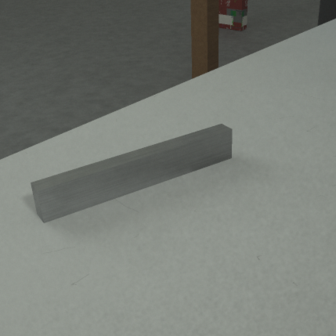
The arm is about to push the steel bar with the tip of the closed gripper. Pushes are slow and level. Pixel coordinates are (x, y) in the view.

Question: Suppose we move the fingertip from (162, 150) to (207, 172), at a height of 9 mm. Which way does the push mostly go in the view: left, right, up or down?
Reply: right

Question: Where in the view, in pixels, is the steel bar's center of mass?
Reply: (140, 169)

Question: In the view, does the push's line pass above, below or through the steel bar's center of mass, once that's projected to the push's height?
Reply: Above it

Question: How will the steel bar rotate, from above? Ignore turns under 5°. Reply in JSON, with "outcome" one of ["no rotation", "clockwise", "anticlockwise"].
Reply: {"outcome": "clockwise"}
